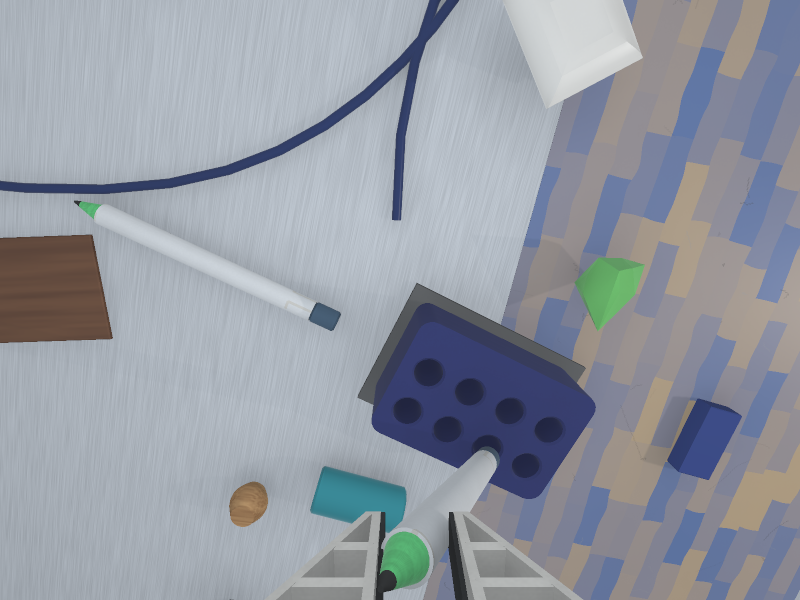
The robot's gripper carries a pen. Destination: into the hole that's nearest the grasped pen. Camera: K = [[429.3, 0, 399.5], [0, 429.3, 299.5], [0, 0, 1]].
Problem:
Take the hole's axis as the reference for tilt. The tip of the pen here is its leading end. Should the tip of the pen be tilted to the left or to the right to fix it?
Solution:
The tip should be tilted to the left.
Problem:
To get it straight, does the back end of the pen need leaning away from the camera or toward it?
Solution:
Away from the camera
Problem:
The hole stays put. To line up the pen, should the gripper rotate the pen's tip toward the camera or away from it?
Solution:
Rotate the tip 29° toward the camera.
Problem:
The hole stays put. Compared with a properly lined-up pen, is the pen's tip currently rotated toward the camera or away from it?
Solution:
The tip is rotated 29° away from the camera.
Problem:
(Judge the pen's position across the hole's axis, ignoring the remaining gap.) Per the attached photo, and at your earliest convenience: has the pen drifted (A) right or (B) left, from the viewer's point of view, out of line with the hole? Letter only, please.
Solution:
B
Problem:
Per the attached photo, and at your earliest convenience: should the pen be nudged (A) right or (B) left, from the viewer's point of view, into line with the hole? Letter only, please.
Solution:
A
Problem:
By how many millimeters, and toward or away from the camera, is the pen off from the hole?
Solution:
3 mm away from the camera.
